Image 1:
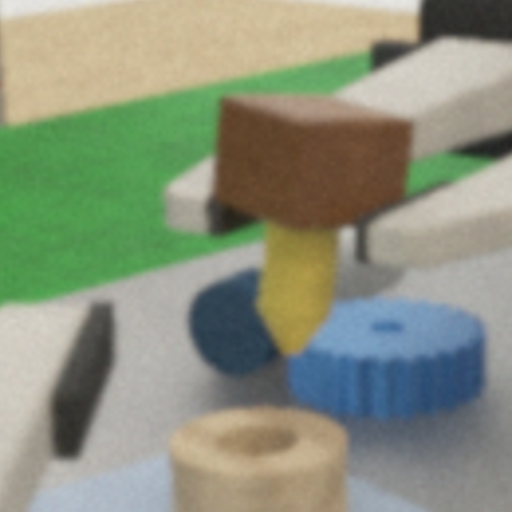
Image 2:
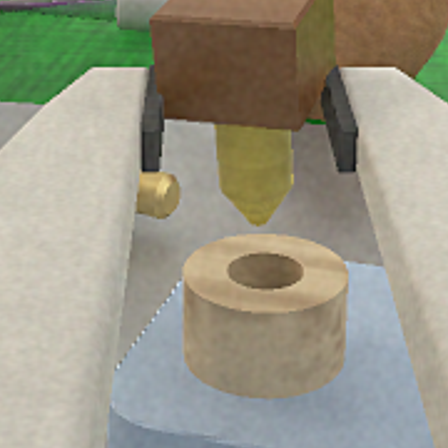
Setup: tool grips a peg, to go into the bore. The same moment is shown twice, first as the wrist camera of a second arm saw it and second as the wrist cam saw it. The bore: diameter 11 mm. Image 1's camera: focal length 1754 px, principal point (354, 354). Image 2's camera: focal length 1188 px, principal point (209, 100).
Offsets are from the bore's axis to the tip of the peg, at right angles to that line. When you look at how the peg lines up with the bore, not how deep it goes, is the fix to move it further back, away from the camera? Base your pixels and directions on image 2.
Yes
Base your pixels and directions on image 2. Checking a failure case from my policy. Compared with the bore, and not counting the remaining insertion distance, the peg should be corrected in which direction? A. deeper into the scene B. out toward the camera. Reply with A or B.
A
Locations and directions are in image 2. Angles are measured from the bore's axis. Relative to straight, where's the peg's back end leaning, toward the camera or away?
It's leaning toward the camera.
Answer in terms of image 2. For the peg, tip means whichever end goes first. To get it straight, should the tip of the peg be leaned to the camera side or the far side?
Lean it 7° to the camera side.
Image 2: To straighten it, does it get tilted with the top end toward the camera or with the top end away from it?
Top away
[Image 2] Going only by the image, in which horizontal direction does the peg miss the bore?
Leftward
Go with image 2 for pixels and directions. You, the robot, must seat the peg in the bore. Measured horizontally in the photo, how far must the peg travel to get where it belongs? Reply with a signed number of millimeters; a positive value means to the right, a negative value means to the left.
+1.0 mm
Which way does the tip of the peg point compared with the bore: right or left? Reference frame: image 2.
Right
